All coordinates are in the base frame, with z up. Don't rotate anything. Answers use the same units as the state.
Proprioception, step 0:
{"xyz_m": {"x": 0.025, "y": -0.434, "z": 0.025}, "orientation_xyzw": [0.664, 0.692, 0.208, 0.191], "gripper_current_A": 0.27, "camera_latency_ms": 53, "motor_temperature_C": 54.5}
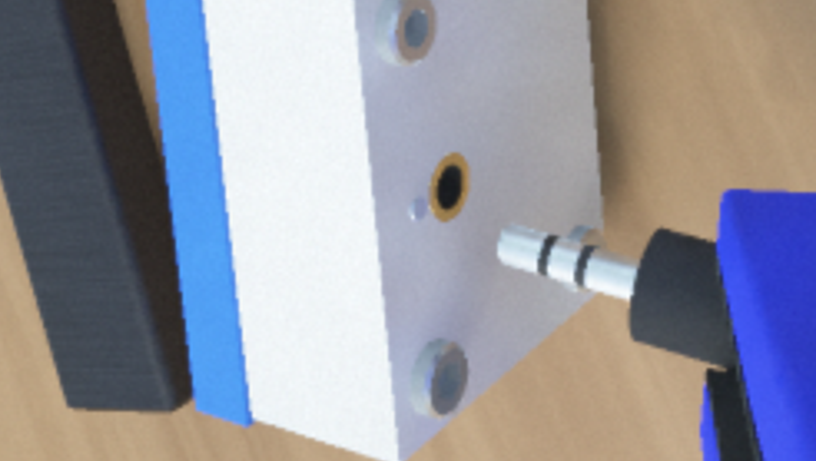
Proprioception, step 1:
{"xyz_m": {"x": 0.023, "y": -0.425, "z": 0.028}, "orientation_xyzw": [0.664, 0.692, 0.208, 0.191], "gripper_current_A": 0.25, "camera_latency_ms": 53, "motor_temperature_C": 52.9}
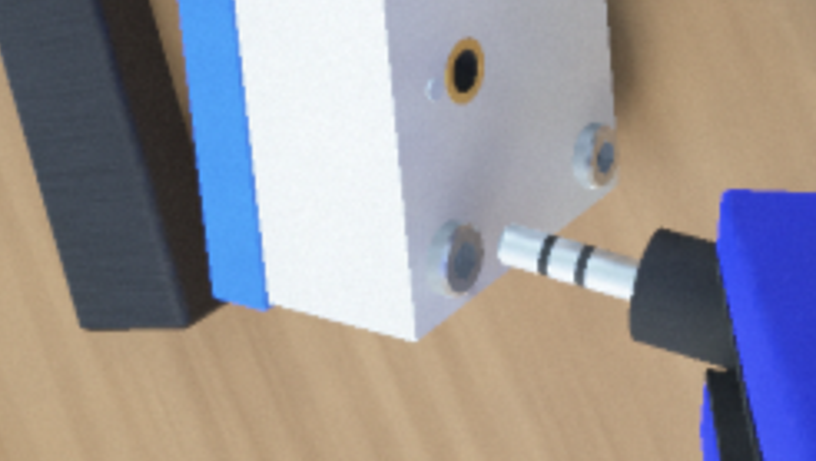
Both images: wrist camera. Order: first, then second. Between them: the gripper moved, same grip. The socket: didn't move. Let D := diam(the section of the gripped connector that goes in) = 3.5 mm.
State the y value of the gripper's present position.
-0.425
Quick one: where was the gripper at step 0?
{"x": 0.025, "y": -0.434, "z": 0.025}
